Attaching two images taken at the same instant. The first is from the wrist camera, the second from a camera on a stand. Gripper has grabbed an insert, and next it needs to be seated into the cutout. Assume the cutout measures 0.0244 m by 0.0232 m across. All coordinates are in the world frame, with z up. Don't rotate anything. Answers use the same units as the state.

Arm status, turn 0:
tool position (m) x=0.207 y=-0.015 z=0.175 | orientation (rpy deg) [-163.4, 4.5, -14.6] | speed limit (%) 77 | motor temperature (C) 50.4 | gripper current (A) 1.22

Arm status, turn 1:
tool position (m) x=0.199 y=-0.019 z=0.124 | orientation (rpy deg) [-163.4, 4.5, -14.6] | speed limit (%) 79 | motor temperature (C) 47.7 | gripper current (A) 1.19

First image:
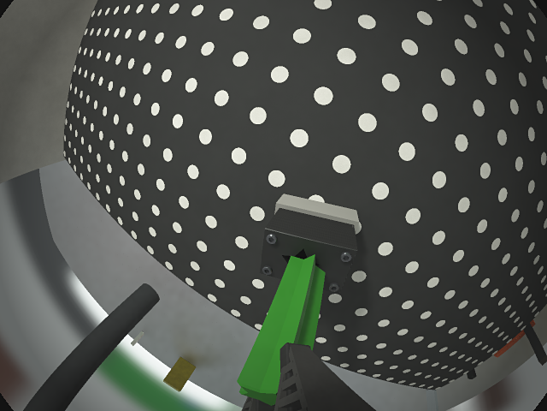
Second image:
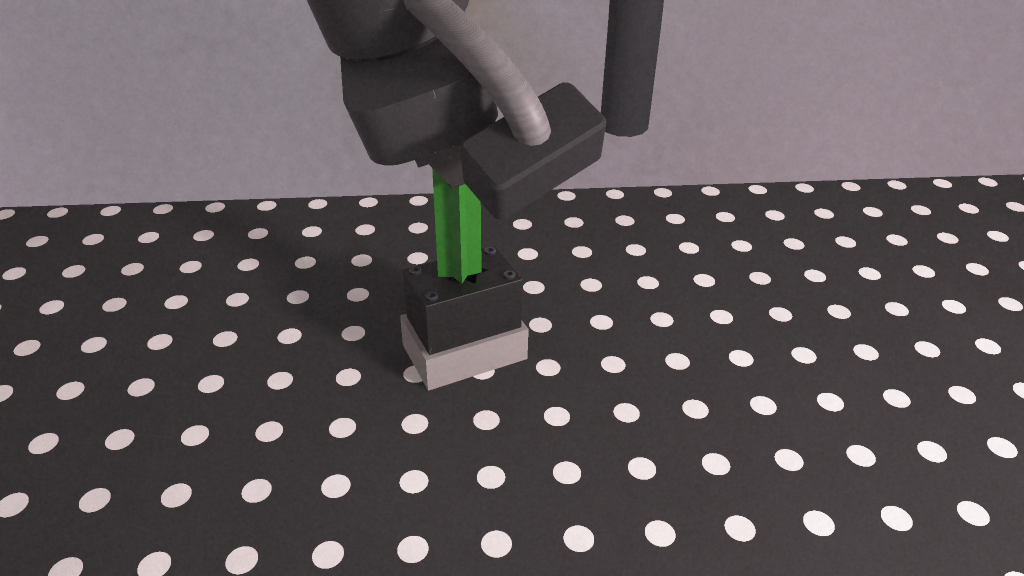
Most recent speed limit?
79%
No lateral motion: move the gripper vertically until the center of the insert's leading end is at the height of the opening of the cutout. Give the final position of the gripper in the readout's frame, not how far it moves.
x=0.199 y=-0.019 z=0.123
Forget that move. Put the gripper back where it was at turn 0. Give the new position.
x=0.207 y=-0.015 z=0.175
